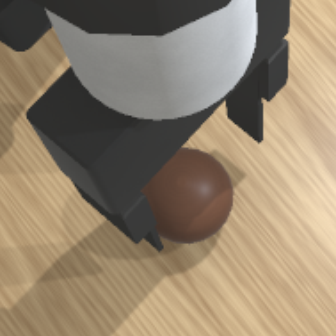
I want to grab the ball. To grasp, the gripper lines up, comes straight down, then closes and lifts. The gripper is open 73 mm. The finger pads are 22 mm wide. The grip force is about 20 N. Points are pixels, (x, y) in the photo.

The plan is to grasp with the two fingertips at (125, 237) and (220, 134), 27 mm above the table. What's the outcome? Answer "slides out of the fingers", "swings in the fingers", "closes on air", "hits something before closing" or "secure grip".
secure grip
